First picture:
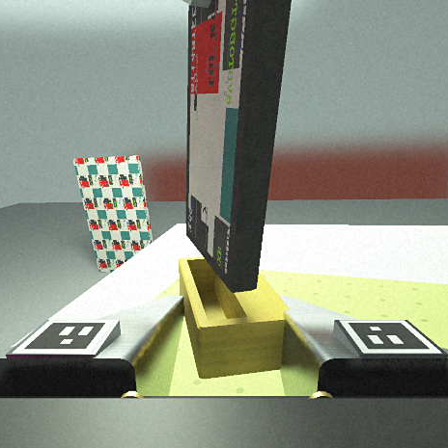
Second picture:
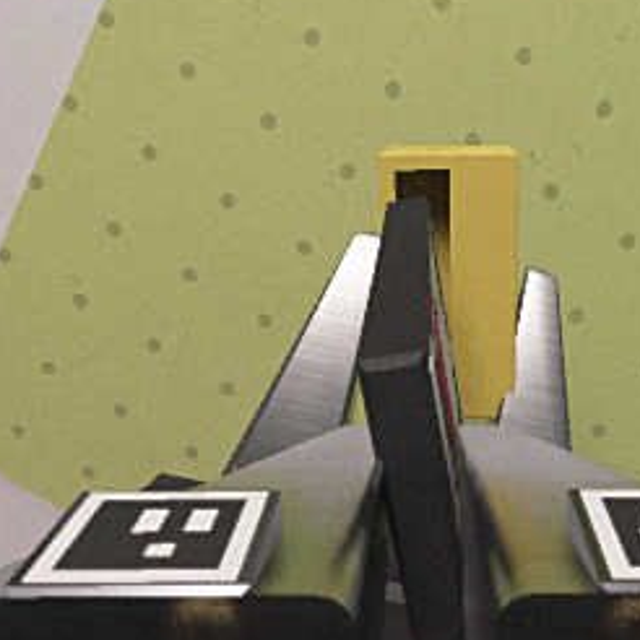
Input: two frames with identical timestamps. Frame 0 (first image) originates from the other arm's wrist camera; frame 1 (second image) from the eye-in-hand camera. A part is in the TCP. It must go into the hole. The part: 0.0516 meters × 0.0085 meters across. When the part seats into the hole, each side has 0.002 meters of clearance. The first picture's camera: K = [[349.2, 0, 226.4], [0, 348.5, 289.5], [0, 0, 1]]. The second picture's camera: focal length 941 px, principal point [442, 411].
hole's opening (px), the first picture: [211, 283]
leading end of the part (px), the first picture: [215, 260]
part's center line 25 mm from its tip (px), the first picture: [219, 189]
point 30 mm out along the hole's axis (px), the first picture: [211, 202]
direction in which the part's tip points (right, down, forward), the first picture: [-0.07, 0.88, 0.46]
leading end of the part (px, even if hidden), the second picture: [426, 312]
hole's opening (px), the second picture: [424, 291]
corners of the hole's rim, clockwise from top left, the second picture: [394, 169], [449, 169], [451, 404], [400, 404]
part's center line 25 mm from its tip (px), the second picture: [426, 349]
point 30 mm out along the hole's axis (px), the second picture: [418, 323]
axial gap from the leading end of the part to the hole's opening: 9.9 mm
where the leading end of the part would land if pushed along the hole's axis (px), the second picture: [428, 302]
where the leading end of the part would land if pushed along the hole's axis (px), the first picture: [215, 285]

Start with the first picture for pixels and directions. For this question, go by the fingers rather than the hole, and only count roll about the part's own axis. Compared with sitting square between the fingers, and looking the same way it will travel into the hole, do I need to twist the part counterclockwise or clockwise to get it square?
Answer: clockwise

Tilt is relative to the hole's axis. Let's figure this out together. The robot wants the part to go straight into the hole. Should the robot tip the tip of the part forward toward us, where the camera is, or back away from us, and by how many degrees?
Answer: Forward toward us, 3 degrees.

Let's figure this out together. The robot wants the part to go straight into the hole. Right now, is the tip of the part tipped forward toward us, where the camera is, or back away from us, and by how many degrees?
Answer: Back away from us, 3 degrees.

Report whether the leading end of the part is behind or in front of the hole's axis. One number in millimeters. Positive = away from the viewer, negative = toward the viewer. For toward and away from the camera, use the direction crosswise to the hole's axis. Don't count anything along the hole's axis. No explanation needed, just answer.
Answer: -2.3

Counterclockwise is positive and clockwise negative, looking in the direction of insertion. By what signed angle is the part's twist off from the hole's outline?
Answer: +8°

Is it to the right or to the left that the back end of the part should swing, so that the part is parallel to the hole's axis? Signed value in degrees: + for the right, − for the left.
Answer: -3

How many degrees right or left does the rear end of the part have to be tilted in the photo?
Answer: 3° left.
